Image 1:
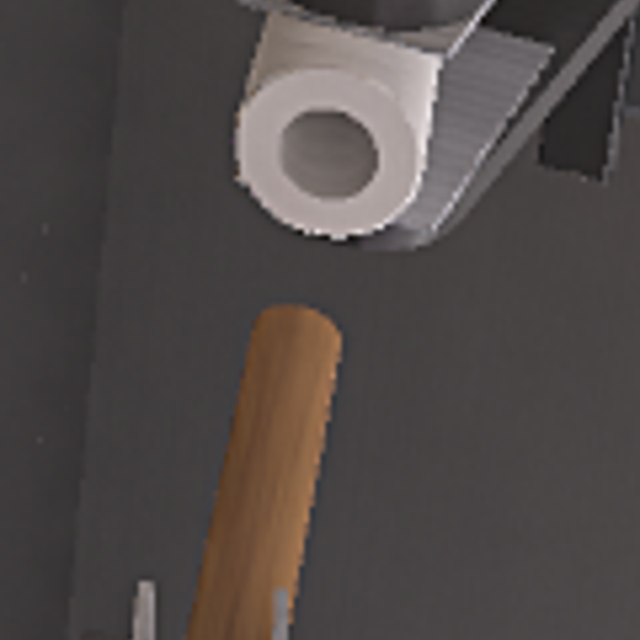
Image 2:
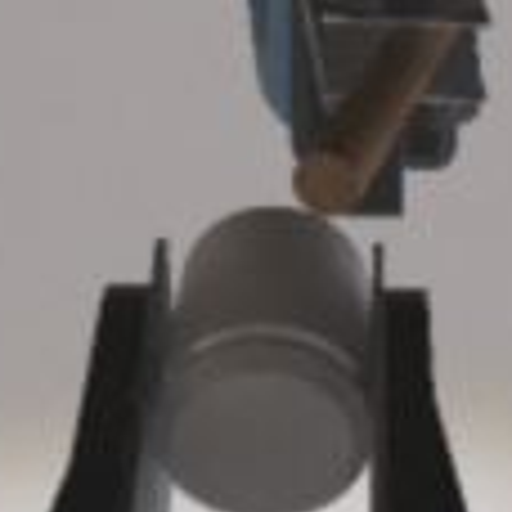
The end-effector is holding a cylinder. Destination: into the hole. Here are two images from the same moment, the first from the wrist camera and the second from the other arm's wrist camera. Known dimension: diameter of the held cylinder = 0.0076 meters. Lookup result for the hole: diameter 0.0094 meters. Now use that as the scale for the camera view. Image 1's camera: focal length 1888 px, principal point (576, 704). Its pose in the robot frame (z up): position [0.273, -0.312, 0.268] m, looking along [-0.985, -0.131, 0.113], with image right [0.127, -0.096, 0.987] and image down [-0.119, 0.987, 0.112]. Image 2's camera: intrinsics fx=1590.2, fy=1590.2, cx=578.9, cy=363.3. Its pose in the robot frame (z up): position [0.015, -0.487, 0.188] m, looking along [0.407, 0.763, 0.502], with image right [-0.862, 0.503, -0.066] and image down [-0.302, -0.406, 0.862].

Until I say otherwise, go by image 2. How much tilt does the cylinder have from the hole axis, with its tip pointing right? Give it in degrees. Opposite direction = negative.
-15
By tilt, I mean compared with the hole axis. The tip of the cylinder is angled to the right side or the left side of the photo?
It is angled to the left side.
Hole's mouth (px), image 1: (328, 155)
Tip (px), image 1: (297, 335)
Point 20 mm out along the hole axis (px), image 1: (301, 273)
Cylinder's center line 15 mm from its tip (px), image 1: (269, 475)
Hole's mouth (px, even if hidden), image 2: (276, 287)
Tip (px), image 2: (325, 185)
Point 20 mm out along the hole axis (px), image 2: (284, 195)
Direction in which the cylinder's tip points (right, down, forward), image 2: [-0.14, 0.52, -0.84]
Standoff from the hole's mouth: 23.0 mm
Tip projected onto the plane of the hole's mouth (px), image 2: (322, 289)
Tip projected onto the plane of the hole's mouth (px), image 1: (327, 196)
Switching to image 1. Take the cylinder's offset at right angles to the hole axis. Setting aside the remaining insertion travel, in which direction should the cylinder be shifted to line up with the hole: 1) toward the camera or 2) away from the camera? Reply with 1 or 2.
1
